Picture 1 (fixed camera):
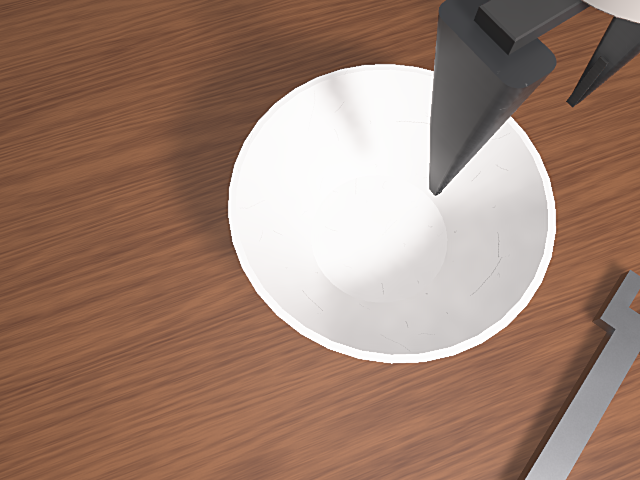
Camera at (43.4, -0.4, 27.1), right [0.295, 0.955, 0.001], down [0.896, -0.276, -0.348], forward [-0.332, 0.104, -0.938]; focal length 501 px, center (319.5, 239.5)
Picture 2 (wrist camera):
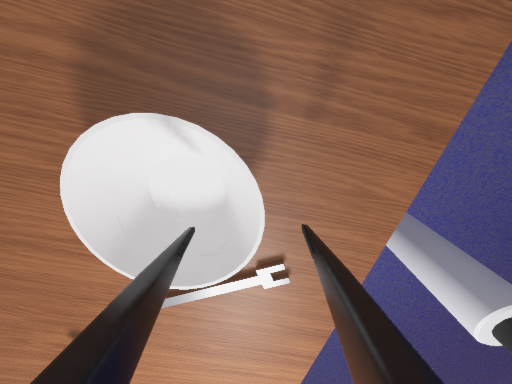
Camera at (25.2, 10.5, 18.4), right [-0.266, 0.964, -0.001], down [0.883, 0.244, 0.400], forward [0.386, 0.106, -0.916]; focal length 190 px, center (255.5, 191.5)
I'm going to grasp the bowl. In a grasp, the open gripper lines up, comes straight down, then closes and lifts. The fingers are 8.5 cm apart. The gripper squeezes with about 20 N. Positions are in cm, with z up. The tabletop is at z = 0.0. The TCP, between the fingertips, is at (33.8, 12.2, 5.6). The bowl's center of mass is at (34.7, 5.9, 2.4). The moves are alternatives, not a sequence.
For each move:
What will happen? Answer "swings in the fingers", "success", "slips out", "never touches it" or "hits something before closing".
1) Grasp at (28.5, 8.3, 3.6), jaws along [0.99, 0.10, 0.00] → swings in the fingers
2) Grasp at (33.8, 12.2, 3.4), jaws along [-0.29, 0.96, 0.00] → swings in the fingers
